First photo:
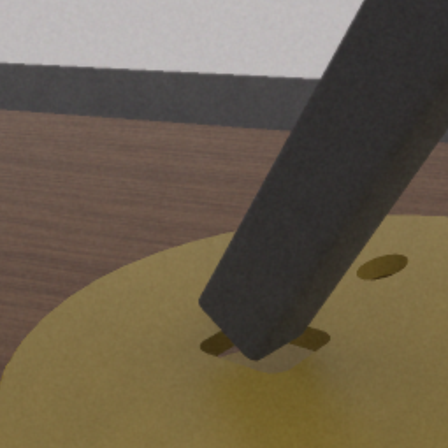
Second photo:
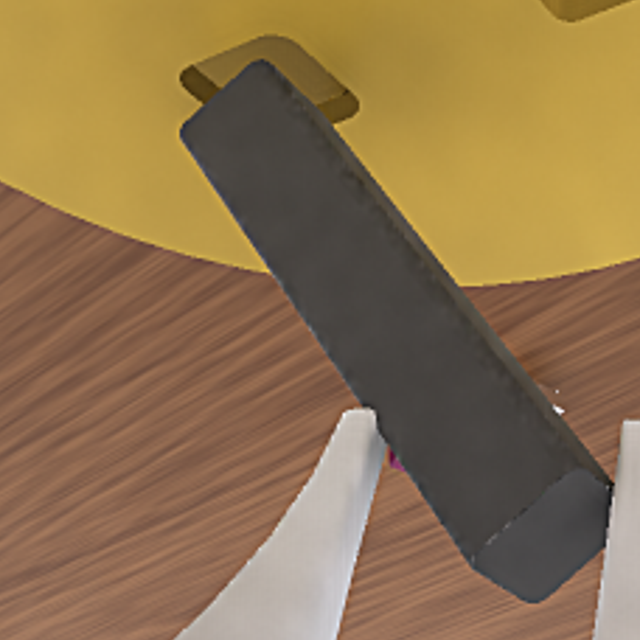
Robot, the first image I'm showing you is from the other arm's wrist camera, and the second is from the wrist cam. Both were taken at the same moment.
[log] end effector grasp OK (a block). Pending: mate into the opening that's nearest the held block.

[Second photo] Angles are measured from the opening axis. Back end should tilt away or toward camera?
away
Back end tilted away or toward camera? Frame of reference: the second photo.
toward
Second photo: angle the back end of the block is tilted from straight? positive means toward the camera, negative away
+22.2°
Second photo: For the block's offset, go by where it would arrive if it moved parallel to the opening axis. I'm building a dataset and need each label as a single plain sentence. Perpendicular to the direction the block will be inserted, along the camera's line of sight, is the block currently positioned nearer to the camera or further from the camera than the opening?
It is positioned further from the camera.
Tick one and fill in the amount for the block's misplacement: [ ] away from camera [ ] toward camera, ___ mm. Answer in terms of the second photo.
Away from camera, 2.0 mm
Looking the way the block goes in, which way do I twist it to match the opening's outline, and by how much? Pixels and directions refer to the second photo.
Counterclockwise, 3.3°
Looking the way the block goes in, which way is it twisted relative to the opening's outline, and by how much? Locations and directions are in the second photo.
Clockwise, 3.3°
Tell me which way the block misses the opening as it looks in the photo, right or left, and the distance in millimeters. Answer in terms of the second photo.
Left, 1.7 millimeters
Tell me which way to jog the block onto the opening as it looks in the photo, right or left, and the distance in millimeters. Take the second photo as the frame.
Right, 1.7 millimeters
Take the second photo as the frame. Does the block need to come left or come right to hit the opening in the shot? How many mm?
Right, 1.7 mm
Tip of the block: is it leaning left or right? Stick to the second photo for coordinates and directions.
Left.
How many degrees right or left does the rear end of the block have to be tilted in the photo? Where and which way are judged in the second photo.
24.7° left.
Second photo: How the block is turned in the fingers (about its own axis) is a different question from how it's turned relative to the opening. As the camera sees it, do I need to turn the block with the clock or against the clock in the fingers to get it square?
with
